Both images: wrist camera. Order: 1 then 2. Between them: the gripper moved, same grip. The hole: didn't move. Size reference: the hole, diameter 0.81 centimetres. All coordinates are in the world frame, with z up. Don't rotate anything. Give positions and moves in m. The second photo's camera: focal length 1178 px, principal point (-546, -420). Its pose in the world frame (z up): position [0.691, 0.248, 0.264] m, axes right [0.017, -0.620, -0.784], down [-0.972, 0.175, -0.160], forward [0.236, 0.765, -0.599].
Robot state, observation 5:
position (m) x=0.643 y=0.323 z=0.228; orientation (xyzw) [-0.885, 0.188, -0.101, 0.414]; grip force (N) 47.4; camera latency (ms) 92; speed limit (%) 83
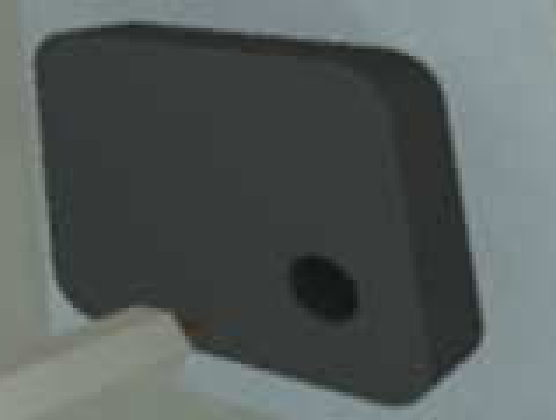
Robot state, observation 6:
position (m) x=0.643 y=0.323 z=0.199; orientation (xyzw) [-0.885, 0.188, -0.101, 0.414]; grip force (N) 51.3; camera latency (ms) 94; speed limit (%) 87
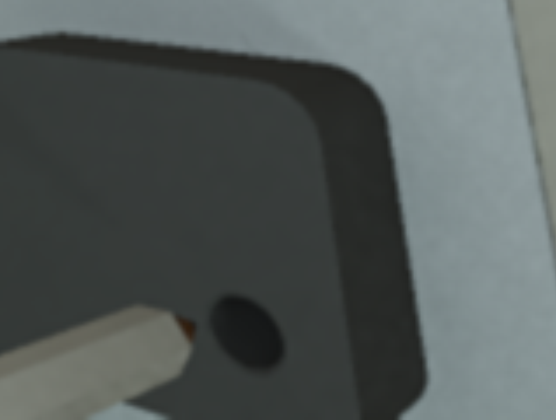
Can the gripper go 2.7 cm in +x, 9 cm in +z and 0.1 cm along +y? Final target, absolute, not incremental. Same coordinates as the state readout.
x=0.670 y=0.324 z=0.289
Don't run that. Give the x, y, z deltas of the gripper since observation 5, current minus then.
x=0.000 y=0.000 z=-0.029
